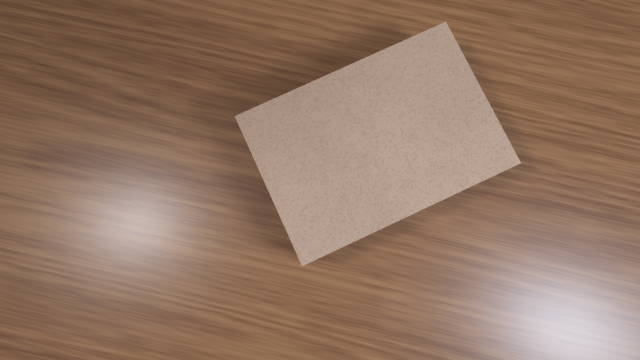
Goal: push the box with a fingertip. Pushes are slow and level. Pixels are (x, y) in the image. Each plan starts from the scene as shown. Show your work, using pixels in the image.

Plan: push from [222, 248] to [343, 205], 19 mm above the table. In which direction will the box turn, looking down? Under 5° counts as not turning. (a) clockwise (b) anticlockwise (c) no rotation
Center of mass: [372, 145]
Looking along the push, its line passes 23 mm right of the center of mass.
Pushing on the right turns it counterclockwise.
Answer: b

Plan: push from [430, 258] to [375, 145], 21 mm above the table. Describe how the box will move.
Center of mass: [372, 145]
The line of the push goes through the center of mass.
That leaves almost no lever to turn it.
Answer: It slides along with almost no turn.

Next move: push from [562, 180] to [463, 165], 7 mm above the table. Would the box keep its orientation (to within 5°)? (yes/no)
Center of mass: [372, 145]
Looking along the push, its line passes 1 mm left of the center of mass.
That leaves almost no lever to turn it.
Answer: yes

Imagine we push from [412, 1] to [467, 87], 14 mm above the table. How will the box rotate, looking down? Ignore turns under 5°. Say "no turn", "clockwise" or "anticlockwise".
Center of mass: [372, 145]
Looking along the push, its line passes 57 mm left of the center of mass.
Pushing on the left turns it clockwise.
Answer: clockwise

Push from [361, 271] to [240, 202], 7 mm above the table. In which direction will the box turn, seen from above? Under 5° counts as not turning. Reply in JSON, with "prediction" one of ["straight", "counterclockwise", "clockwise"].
Center of mass: [372, 145]
Looking along the push, its line passes 56 mm left of the center of mass.
Pushing on the left turns it clockwise.
Answer: {"prediction": "clockwise"}

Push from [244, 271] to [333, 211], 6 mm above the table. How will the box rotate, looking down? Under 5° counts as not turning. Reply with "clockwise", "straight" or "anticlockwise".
Center of mass: [372, 145]
Looking along the push, its line passes 16 mm right of the center of mass.
Pushing on the right turns it counterclockwise.
Answer: anticlockwise
